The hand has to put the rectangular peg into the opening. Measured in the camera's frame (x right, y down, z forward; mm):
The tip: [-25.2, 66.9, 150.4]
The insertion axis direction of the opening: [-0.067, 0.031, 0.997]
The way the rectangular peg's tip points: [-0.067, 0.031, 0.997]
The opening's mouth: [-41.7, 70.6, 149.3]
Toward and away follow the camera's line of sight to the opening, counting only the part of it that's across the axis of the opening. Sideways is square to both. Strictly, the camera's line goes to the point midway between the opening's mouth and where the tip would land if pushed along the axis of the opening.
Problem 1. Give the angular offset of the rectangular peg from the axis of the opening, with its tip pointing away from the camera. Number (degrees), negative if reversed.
0.0
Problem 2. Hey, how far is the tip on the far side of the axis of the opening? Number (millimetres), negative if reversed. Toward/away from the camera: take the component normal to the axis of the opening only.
-9.1
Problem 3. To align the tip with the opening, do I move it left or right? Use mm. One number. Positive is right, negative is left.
-14.3
